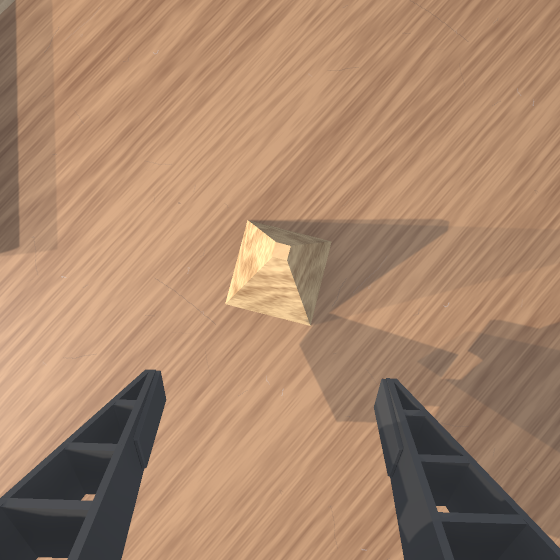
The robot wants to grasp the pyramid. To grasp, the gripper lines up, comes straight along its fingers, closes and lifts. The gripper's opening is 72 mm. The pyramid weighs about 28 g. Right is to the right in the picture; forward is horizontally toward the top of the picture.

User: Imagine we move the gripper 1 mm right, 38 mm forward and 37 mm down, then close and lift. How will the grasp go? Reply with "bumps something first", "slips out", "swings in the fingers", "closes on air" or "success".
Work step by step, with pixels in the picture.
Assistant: Open fingertips: (191, 280) and (357, 286)
Their height above the table: 19 mm
Way in: clear.
The fingers overlap it by 19 mm from their tips.
Width at the pads: 34 mm
Once gripped, the pads press on it about 20° from head-on.
Weight: about 28 g
Center of mass: (279, 268)
The pads can hold that.
Answer: success

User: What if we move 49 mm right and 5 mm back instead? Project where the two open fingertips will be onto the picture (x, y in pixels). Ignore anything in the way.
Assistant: (308, 398) and (520, 406)

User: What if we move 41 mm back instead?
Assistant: (161, 511) and (379, 518)
